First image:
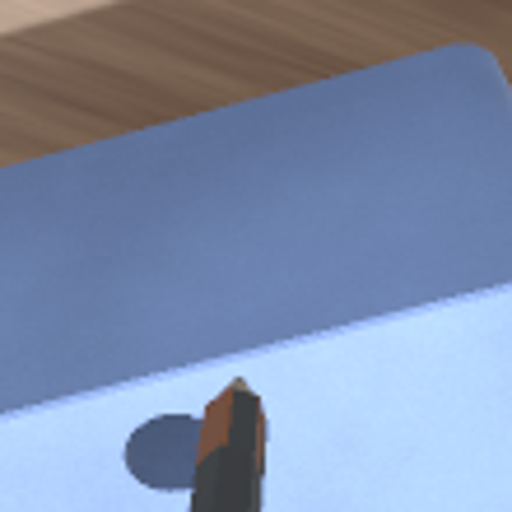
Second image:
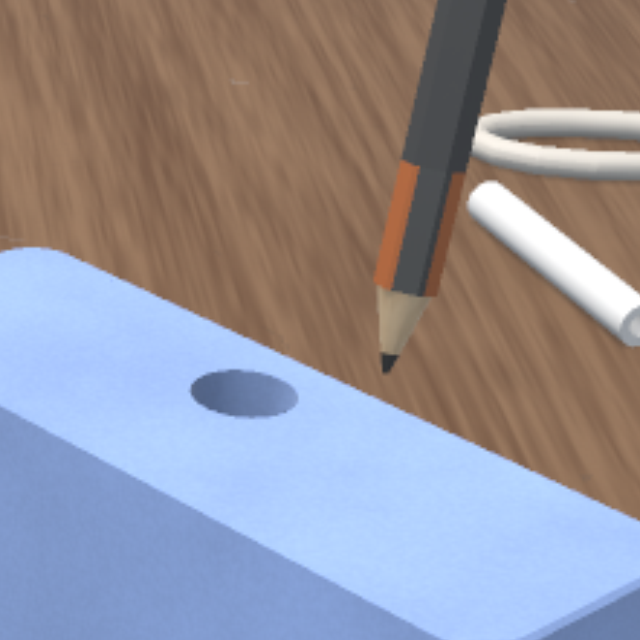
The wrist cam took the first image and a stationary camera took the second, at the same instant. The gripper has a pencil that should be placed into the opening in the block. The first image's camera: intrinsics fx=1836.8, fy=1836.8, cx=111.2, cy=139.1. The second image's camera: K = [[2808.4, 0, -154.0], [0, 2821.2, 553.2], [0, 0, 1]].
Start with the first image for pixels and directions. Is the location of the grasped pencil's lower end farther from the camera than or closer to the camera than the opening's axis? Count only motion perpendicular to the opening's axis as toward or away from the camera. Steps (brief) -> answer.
The first image: leading end at (240, 378), opening at (174, 453)
The second image: leading end at (385, 373), opening at (244, 393)
Let g be the gap along the axis, d the offset away from the first image's camera, and s the offset to the right in the first image
s ≈ 9.3 mm
In the first image it looks -8.3 mm out along the axis: 0.65 g + 0.76 d - 0.02 s = -8.3
In the second image it looks 4.0 mm out along the axis: 0.9 g - 0.28 d - 0.33 s = 4.0
Solving: g = 3.6 mm, d = -13.7 mm
So: closer
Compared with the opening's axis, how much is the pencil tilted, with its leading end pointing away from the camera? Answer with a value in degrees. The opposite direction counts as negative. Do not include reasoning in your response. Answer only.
14
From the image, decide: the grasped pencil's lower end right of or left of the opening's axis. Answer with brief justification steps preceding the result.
Leading end at (240, 378), opening at (174, 453)
Gap along the axis ≈ 3.6 mm
Pushed straight in, it lands at (237, 360)
Its miss has a component of 73.7 px right
Scale that way ≈ 7.9 px/mm
Offset = 73.7 / 7.9 = 9.3 mm
So: right
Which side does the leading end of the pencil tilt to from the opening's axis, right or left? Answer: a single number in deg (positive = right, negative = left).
7
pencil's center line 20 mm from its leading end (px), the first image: (231, 453)
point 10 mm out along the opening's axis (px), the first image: (179, 506)
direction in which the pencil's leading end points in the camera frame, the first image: [0.11, -0.30, 0.95]
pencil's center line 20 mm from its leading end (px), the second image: (423, 209)
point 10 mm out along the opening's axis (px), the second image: (252, 318)
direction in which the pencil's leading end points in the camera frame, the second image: [-0.17, 0.94, 0.28]
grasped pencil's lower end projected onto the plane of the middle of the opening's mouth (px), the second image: (381, 400)
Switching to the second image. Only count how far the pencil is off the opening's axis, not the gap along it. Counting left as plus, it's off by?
-16.4 mm
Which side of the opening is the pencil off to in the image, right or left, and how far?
Right, 16.4 mm
